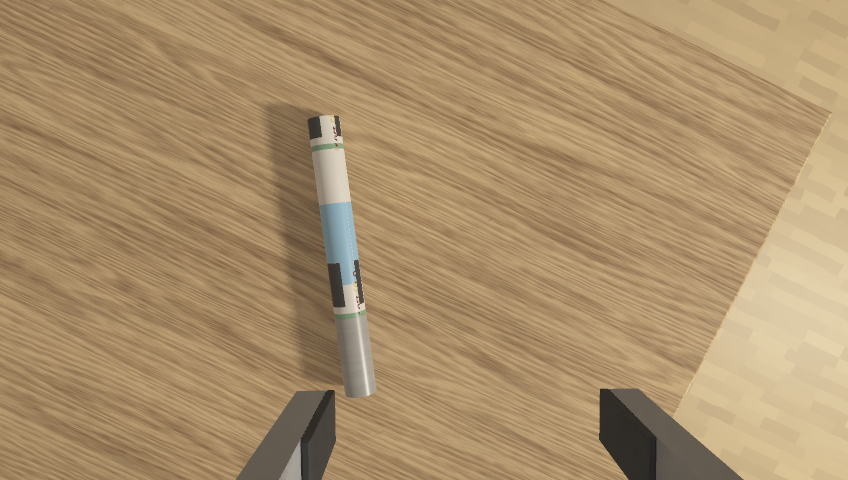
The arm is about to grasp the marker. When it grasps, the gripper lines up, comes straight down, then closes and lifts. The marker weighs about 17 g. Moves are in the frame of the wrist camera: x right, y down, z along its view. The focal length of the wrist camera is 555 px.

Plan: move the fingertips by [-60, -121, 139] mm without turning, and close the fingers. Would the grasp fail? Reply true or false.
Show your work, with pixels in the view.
Open fingertips: [259, 84] and [389, 83]
Their height above the table: 7 mm
Way in: clear.
Between the pads: nothing. They close 9 mm to the side of it.
Answer: true

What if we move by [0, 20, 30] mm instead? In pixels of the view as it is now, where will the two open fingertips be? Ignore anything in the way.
[351, 450] and [567, 449]

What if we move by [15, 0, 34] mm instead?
[401, 380] and [612, 379]

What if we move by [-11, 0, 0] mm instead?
[290, 415] and [553, 413]

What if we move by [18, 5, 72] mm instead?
[413, 367] and [585, 366]

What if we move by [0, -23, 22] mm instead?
[347, 310] and [574, 308]

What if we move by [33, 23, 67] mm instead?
[454, 419] and [631, 418]
